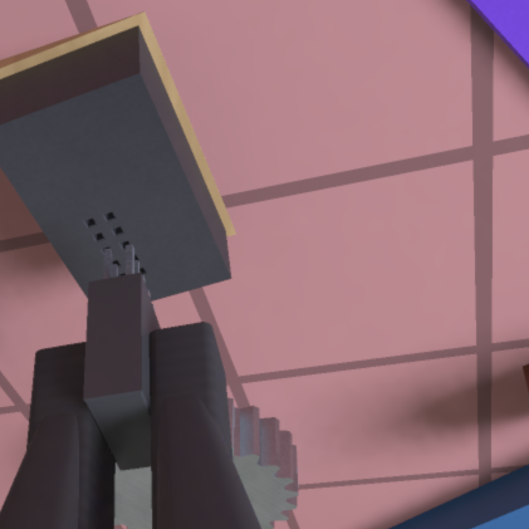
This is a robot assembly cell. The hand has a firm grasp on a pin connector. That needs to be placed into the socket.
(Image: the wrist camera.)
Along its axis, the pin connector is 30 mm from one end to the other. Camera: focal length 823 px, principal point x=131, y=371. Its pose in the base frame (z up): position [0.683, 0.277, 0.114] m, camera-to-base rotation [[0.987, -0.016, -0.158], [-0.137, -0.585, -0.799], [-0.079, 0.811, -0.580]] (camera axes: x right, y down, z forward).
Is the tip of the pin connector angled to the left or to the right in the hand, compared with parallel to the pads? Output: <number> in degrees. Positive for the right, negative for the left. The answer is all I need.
0

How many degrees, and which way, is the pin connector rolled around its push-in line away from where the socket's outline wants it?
8° clockwise.

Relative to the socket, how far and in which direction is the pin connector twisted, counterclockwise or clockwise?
It's twisted 8° clockwise.

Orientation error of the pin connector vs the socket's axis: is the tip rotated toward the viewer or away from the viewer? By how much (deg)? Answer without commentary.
0°

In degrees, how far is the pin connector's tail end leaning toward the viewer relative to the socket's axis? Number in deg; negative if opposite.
0

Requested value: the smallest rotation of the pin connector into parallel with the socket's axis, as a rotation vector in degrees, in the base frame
[0, 1, 0]

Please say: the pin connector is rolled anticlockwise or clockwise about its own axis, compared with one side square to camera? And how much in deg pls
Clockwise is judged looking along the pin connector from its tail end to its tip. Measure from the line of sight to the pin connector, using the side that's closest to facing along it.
15° anticlockwise

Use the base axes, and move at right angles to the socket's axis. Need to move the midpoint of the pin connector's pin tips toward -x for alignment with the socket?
Yes

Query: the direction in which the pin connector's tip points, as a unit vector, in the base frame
[-0.08, -0.03, -1.00]

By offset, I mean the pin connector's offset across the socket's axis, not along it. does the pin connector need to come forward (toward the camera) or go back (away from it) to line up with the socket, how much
back, 3.4 mm

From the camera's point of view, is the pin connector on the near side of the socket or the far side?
The near side.
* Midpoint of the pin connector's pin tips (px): x=130, y=279
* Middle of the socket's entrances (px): x=116, y=248
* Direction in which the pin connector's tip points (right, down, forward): [0.00, -0.79, 0.62]
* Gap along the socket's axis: 10.8 mm
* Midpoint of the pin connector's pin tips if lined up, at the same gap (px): x=116, y=294
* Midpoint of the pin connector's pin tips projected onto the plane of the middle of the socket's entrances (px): x=129, y=233
